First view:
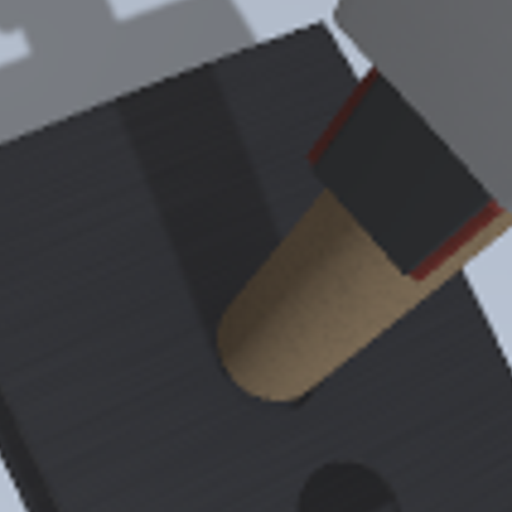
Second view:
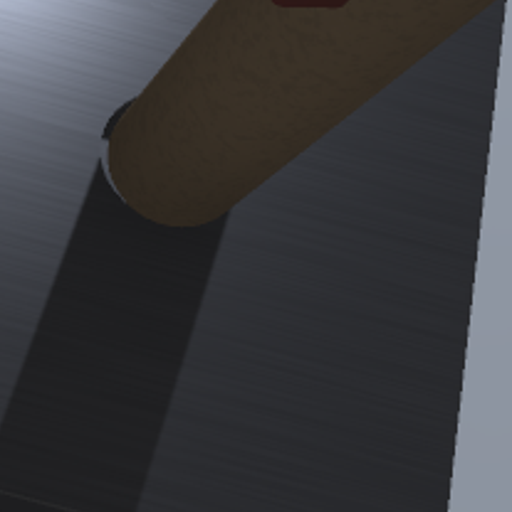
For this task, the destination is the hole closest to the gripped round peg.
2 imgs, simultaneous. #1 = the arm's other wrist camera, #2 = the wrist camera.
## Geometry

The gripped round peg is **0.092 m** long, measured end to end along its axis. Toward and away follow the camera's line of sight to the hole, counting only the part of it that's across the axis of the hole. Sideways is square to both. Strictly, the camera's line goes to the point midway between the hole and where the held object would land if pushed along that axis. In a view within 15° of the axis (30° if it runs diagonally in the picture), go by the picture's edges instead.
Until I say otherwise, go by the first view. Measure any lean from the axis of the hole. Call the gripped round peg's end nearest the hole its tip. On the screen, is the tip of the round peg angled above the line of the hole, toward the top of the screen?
No
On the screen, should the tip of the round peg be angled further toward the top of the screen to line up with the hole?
Yes
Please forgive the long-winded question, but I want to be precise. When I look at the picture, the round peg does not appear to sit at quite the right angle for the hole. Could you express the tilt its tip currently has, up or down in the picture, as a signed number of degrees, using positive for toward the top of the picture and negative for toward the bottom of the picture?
-5°
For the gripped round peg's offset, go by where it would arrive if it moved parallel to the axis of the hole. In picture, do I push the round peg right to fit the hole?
Yes
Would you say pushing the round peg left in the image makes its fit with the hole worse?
Yes
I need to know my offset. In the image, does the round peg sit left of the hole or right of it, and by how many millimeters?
Left of it, 1 mm
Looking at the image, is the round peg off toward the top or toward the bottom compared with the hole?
It's off toward the top of the image.
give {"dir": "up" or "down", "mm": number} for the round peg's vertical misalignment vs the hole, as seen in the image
{"dir": "up", "mm": 1}
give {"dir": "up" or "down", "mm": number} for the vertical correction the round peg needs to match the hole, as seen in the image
{"dir": "down", "mm": 1}
